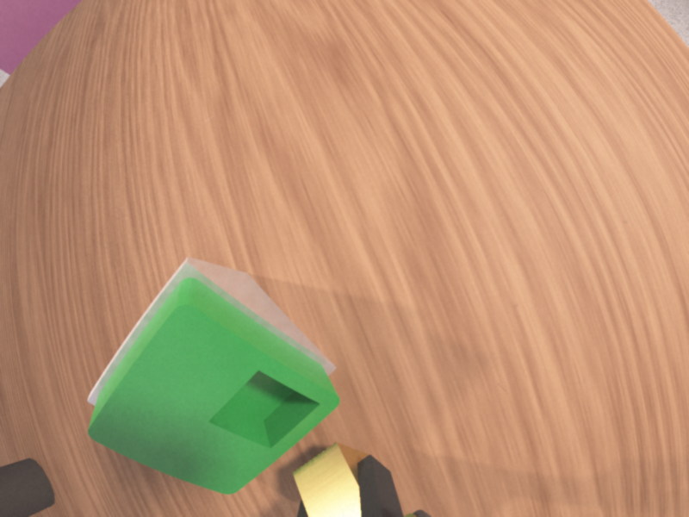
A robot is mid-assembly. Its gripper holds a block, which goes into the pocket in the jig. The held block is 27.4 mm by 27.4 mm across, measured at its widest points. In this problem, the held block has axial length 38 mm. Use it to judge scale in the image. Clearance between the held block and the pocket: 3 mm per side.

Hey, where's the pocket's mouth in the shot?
[264, 414]
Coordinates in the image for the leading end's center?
[331, 463]
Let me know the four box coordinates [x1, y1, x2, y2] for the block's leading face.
[293, 441, 366, 481]
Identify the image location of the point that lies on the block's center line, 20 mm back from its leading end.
[347, 497]
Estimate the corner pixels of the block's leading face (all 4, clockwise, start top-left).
[293, 471], [335, 441], [366, 453], [328, 481]
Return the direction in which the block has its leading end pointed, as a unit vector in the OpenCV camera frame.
[-0.37, -0.40, 0.84]
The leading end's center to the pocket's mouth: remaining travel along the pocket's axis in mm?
6.9 mm
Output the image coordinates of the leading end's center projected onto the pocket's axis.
[267, 426]
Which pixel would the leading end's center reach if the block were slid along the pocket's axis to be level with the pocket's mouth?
[327, 452]
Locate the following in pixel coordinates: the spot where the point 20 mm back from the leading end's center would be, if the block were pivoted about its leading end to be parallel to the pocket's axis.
[346, 496]
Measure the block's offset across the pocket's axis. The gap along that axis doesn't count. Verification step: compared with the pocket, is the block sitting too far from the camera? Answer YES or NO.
YES
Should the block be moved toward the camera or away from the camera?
toward the camera
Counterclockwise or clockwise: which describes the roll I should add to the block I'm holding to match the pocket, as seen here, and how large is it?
Counterclockwise, 4°.
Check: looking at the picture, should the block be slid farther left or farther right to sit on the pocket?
Farther left
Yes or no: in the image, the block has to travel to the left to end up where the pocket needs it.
Yes
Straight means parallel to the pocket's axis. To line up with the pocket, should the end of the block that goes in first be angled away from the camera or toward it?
away
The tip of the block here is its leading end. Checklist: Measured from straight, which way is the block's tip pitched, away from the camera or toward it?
The tip is pitched 5° toward the camera.
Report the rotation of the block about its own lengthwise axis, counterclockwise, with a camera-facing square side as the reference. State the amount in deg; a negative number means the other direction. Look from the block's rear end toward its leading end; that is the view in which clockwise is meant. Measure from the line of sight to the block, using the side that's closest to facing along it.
+28
